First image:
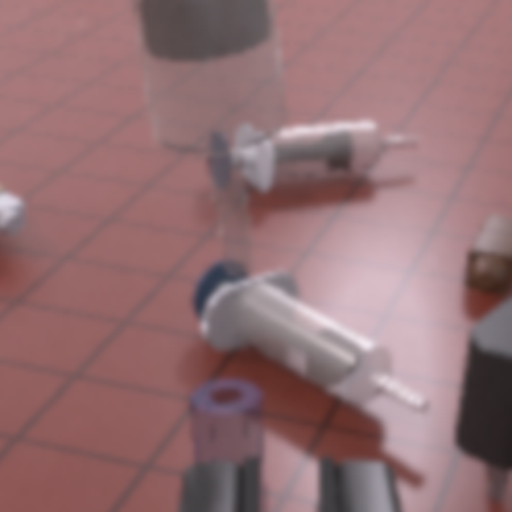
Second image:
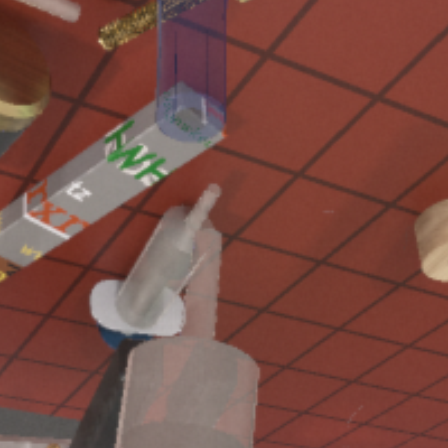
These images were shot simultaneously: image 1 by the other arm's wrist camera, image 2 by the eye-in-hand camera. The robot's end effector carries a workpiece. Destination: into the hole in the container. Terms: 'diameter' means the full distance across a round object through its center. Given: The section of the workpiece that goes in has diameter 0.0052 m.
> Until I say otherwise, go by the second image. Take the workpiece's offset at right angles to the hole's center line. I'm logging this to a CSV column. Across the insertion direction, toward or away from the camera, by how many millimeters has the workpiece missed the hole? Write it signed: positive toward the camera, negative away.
-1.3
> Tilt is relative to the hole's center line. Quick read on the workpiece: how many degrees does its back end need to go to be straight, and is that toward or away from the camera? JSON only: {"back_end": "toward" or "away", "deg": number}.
{"back_end": "toward", "deg": 2}
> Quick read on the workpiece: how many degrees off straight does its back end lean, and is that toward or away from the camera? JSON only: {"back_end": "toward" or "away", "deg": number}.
{"back_end": "away", "deg": 2}
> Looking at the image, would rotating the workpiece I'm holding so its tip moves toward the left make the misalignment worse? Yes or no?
No
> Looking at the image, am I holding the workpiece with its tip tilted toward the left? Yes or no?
No
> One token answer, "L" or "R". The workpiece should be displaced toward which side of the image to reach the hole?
L
